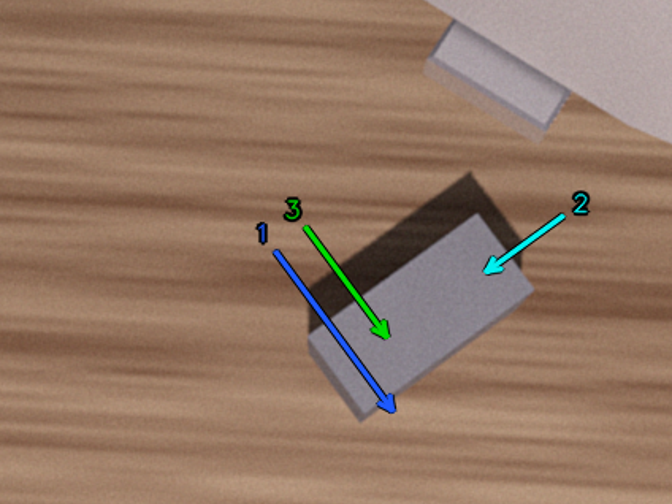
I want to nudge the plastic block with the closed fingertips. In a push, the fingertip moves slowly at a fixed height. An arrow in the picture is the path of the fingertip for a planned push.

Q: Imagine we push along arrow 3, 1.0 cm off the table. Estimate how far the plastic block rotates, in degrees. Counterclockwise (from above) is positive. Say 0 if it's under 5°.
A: 21

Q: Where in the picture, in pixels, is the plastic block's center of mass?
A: (416, 322)

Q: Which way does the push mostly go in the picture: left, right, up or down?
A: down
